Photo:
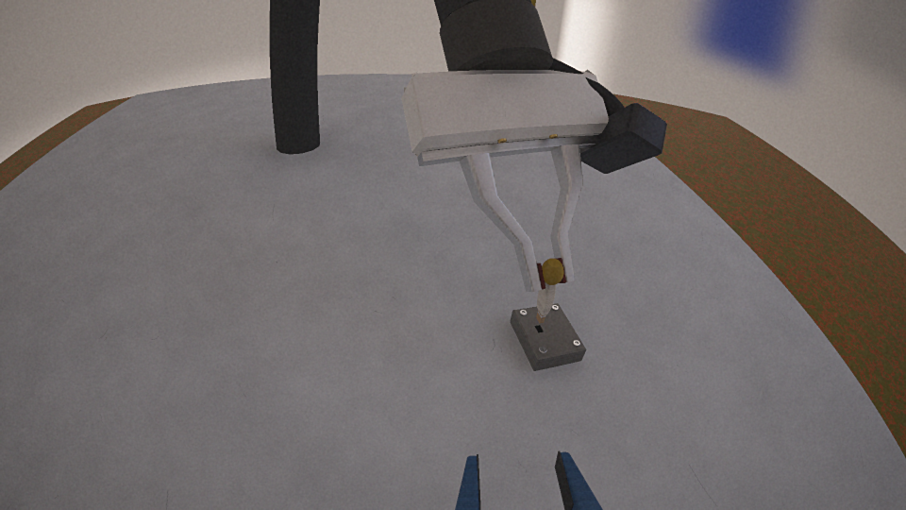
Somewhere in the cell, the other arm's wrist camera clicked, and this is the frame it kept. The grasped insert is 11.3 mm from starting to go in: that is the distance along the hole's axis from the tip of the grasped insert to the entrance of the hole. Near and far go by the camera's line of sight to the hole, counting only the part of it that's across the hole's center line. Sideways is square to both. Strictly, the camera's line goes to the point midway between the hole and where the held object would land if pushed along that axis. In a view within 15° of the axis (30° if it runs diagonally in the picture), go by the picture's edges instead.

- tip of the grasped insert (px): (539, 320)
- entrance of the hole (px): (539, 328)
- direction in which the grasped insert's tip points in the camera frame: [-0.04, 0.79, 0.61]
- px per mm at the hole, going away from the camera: 1.1
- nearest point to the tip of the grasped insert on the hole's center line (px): (542, 316)
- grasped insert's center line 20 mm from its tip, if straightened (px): (546, 297)
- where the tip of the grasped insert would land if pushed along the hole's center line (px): (536, 332)

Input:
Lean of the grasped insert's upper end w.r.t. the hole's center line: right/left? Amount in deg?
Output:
1° left

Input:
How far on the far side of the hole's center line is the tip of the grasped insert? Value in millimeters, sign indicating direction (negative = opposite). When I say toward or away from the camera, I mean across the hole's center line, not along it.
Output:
-4.1

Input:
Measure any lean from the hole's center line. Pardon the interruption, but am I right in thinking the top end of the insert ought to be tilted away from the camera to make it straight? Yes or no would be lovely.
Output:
Yes

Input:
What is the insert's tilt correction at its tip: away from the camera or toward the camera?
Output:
The tip needs 2° toward the camera.

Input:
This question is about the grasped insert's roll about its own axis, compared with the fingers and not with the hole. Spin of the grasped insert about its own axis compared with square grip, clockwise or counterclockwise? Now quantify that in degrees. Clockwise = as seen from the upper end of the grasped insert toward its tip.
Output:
Can't tell exactly from this view: probably between 19° clockwise and 22° counterclockwise. I'd look again from closer, or from another side.

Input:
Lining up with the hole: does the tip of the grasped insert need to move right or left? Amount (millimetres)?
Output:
1.2 mm right

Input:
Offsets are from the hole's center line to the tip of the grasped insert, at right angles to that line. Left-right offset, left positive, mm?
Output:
1.2 mm

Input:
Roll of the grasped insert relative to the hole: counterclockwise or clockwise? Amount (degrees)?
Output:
Unclear from this view: somewhere between 17° clockwise and 25° counterclockwise. I'd look again from closer, or from another side.

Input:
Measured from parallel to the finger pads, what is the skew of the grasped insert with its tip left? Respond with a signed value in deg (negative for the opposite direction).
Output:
0
